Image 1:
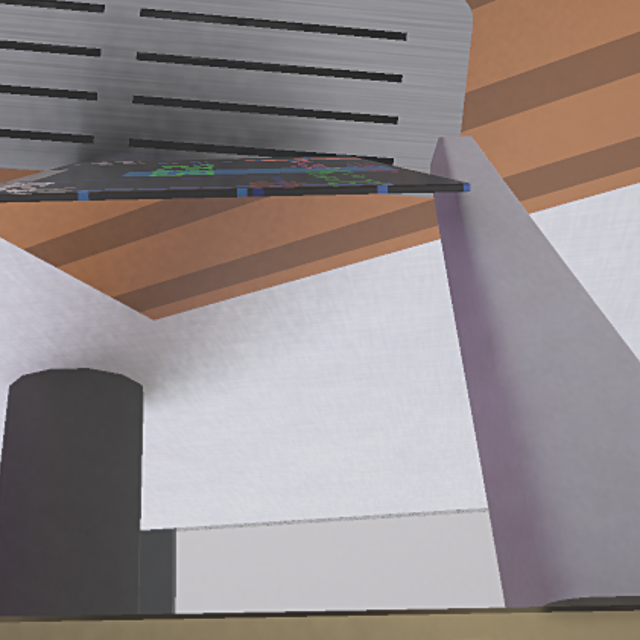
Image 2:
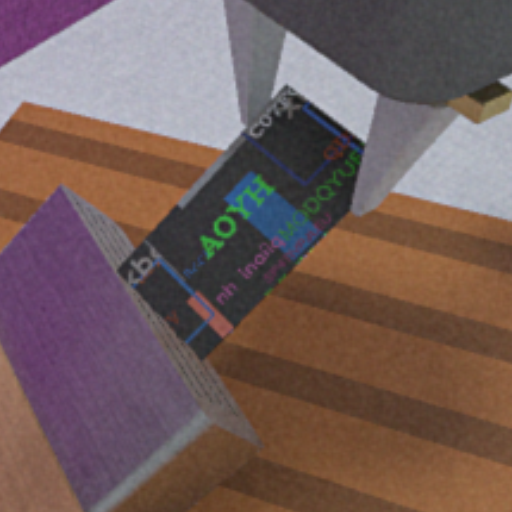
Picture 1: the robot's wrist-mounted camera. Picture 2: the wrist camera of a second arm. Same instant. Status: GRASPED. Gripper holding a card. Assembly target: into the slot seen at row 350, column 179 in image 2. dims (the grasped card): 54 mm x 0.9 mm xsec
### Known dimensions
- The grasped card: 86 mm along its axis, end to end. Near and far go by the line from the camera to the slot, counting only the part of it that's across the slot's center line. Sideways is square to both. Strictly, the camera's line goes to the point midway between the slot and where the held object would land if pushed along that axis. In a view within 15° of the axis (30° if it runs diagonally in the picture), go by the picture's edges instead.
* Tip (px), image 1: x=213, y=161
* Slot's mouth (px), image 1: x=267, y=110
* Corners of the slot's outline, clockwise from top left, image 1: x=136, y=95, x=395, y=116, x=394, y=124, x=135, y=103
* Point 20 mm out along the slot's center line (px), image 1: x=288, y=121
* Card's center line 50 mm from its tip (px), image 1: x=213, y=175
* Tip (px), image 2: x=157, y=314
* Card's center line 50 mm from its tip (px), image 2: x=259, y=206
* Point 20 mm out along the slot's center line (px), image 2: x=220, y=312
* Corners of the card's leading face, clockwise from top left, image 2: x=117, y=272, x=118, y=273, x=200, y=358, x=199, y=357
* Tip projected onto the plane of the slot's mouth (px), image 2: x=150, y=321
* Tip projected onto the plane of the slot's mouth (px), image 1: x=210, y=158

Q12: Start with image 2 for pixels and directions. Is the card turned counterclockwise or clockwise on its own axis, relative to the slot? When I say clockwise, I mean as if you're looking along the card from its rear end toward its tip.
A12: Counterclockwise

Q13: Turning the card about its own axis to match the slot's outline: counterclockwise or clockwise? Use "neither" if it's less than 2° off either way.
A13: Clockwise

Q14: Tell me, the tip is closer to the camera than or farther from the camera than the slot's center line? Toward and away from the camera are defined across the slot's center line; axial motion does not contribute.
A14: Closer

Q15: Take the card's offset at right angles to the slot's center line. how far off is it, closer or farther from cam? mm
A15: closer, 1.6 mm

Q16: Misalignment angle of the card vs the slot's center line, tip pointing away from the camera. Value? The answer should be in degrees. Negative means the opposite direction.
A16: -10

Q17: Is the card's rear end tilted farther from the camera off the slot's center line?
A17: Yes

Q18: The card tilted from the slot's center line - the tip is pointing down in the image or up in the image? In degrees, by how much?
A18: Down, 3°

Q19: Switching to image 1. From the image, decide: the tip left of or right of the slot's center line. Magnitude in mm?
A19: Left, 11.6 mm
